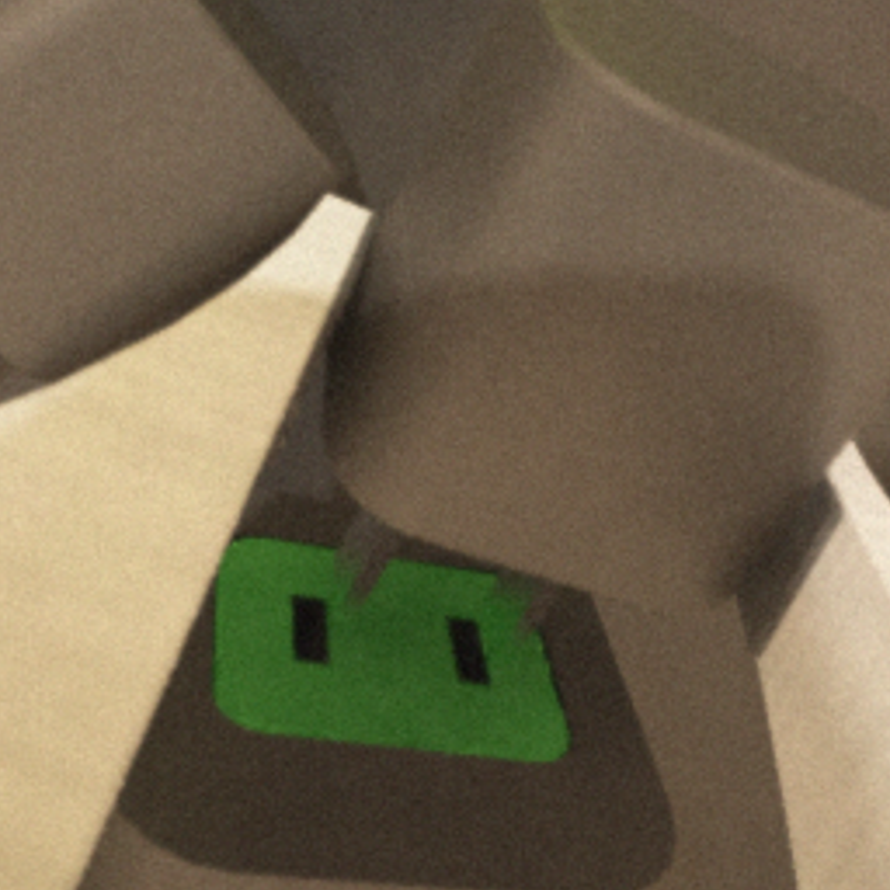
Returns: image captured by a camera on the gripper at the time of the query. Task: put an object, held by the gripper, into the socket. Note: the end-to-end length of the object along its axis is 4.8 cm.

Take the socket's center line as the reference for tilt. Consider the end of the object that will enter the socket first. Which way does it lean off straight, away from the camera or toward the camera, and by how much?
Away from the camera, 5.9°

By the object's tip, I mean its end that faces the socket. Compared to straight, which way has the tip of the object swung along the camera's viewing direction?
Away from the camera

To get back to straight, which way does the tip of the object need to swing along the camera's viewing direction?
Toward the camera

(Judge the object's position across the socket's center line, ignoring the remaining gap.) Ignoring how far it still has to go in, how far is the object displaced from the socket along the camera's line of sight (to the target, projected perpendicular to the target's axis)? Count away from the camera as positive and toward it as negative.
-1.3 mm

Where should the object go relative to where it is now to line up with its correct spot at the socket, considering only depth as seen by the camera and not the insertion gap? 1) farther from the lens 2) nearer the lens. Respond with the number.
1

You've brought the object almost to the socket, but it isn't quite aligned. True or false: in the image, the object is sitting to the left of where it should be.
False

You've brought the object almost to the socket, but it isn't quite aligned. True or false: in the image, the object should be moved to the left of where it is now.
True

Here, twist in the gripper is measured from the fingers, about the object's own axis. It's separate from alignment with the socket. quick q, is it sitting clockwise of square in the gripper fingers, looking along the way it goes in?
no

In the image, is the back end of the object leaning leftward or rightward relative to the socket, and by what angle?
Rightward, 10.0°

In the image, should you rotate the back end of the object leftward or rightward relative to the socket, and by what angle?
Leftward, 10.0°

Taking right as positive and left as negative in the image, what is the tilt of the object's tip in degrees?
-10.0°
